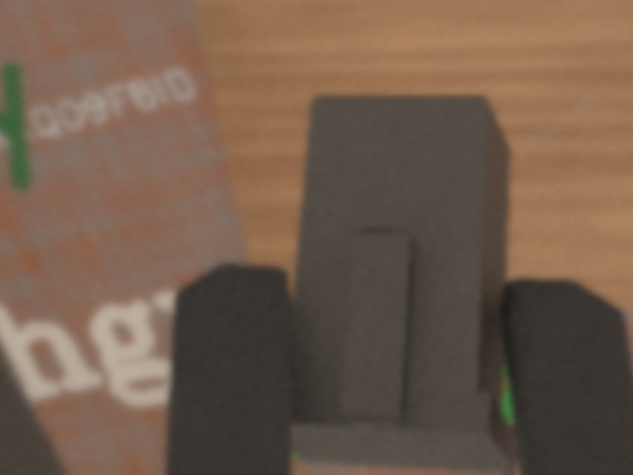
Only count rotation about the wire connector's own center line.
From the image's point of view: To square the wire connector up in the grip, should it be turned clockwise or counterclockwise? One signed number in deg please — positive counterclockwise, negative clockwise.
-19
